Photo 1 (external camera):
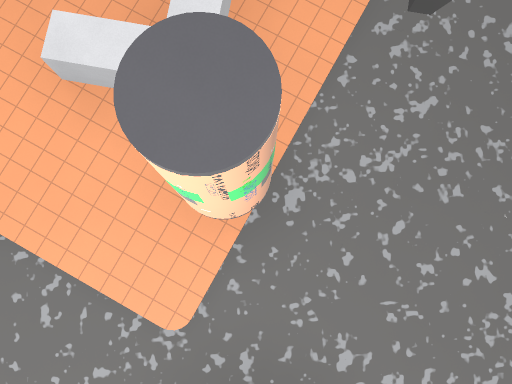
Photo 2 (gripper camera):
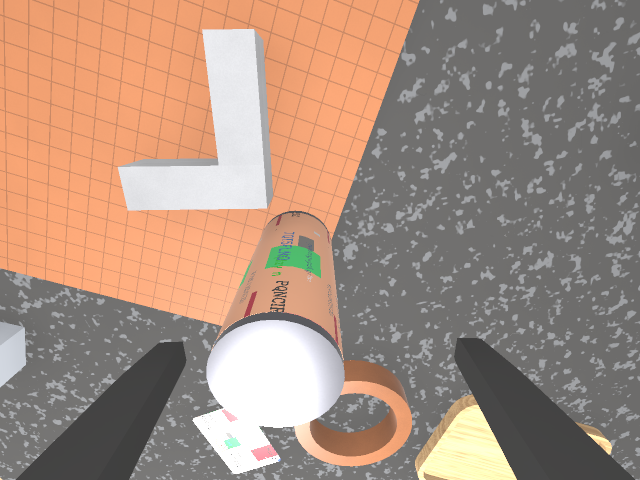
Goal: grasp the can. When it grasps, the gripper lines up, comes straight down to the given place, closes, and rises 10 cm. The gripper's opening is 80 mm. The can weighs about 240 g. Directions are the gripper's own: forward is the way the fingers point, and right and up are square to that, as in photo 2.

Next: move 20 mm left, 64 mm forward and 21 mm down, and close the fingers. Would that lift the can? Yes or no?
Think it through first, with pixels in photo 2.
Open fingertips: (198, 298) and (359, 296)
Their height above the table: 90 mm
Way in: clear.
The fingers overlap it by 44 mm from their tips.
Width at the pads: 52 mm
Once gripped, the pads press on it about 10° from head-on.
Weight: about 240 g
Center of mass: (289, 289), 9 mm horizontally from the middle of where it's gripped
The pads can hold that.
Answer: Yes

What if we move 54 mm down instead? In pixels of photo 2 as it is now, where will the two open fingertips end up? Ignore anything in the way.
(208, 473) and (434, 469)

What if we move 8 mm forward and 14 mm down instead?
(199, 368) and (441, 365)

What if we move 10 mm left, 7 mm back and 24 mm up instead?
(118, 292) and (439, 288)

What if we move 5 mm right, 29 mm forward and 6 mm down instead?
(227, 312) and (436, 310)

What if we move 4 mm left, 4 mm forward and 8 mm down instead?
(182, 364) and (435, 361)
